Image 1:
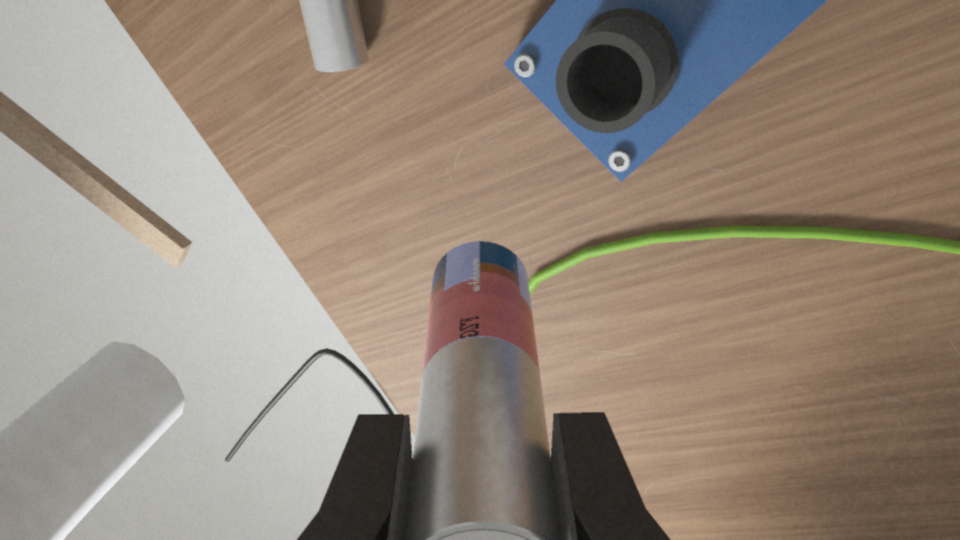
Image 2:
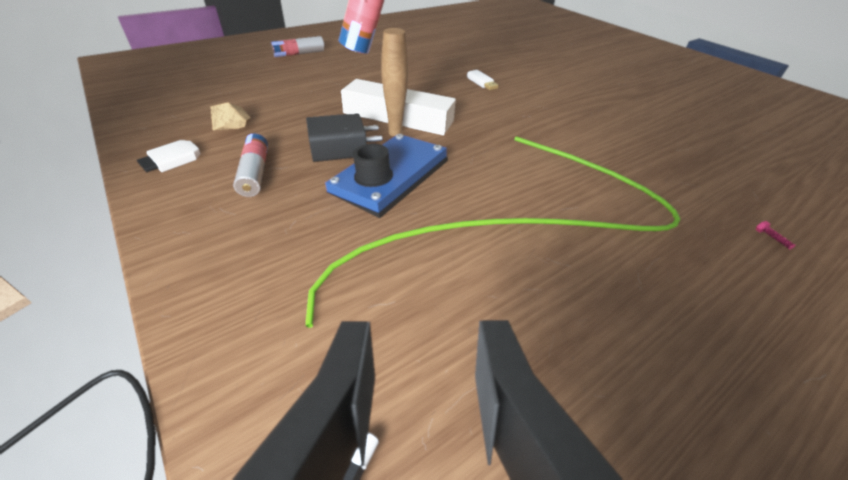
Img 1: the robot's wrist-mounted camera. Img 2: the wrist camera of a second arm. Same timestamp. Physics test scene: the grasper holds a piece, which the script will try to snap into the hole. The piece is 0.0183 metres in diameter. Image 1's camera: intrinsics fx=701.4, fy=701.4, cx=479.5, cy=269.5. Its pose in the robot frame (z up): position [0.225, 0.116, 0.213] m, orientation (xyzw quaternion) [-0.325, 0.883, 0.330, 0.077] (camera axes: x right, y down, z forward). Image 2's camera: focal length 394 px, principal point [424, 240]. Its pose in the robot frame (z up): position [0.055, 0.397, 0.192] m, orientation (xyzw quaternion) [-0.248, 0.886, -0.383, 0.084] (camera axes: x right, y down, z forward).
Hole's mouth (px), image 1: [603, 84]
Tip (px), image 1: [480, 282]
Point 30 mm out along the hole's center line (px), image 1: [568, 119]
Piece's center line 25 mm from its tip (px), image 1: [480, 362]
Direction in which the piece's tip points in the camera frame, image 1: [0.00, -0.49, 0.87]
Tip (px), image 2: [353, 46]
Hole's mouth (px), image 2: [370, 152]
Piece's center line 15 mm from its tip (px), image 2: [361, 20]
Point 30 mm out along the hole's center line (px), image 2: [365, 113]
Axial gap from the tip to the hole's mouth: 78.5 mm
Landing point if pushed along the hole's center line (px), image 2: [369, 163]
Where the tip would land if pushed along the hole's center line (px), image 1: [596, 144]

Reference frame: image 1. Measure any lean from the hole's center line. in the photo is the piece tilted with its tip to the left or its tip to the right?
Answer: left

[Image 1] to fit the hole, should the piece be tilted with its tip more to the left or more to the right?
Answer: right

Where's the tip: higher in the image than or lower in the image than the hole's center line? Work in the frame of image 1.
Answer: Lower

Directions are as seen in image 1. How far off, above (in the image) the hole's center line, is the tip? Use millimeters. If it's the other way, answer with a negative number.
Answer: -16.9

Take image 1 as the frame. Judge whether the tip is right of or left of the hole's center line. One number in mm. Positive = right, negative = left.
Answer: -0.6

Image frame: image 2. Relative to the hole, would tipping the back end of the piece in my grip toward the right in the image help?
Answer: No

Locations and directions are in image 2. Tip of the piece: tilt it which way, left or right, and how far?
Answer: 25° to the right
